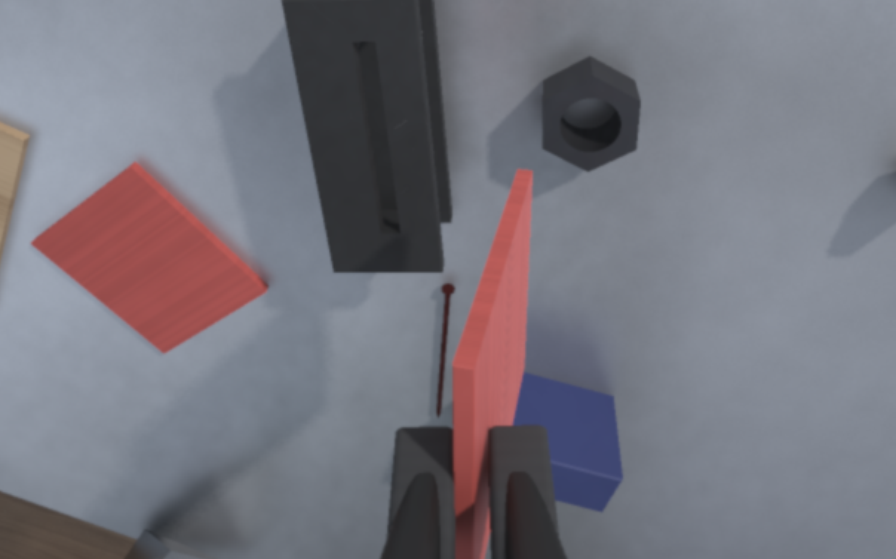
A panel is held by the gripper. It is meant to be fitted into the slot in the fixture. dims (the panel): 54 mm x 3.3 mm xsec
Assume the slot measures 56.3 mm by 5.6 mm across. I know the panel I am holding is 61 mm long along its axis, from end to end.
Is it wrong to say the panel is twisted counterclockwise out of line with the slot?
Yes
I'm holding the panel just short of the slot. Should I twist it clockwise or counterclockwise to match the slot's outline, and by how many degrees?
Counterclockwise, 3 degrees.
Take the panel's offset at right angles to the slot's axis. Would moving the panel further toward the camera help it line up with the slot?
Yes
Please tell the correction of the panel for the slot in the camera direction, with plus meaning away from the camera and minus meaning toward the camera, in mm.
-9.4 mm
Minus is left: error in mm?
39.9 mm
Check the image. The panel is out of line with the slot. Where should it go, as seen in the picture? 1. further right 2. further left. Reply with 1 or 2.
2
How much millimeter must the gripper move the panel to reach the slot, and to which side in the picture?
39.9 mm to the left
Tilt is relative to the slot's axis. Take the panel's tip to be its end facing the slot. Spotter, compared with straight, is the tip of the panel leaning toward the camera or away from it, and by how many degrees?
Away from the camera, 3°
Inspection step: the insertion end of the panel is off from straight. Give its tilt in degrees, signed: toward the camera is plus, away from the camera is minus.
-3°
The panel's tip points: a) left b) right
b
